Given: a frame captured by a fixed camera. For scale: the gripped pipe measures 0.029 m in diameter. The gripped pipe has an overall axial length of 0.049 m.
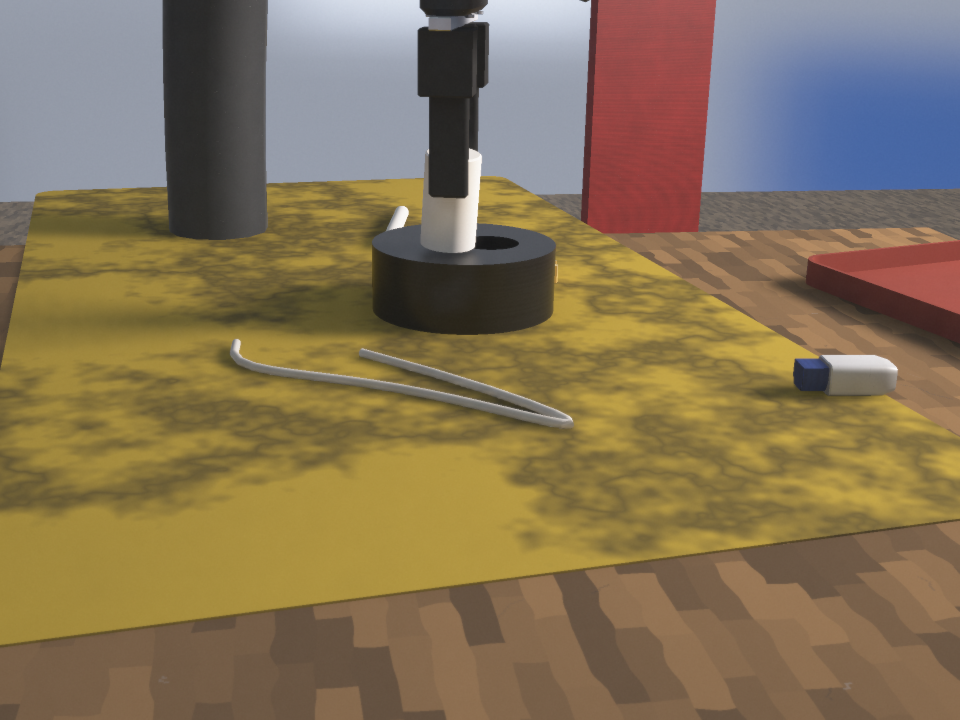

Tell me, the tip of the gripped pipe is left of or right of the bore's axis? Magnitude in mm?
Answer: 22.1 mm left
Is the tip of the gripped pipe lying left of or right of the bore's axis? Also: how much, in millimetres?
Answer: 22.1 mm left
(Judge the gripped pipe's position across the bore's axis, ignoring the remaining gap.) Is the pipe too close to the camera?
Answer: Yes.
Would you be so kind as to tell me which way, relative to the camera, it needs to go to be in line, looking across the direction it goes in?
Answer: Away from the camera
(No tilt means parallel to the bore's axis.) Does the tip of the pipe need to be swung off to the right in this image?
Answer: Yes.
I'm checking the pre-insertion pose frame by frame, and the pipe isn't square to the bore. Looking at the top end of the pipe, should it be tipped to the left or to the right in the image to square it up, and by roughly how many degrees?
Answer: To the left, about 3°
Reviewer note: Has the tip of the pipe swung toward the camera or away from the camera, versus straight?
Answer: The tip has swung 6° away from the camera.
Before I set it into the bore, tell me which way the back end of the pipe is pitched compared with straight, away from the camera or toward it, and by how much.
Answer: Toward the camera by 6°
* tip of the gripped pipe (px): (447, 243)
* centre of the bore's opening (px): (488, 242)
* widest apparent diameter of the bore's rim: 60 px
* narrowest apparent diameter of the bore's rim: 14 px
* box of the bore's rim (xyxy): [458, 235, 518, 249]
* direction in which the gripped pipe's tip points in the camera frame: [-0.07, 0.91, 0.41]
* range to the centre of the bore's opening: 66.6 cm
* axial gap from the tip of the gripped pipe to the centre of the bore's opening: 3.1 mm
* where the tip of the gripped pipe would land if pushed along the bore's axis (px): (447, 249)
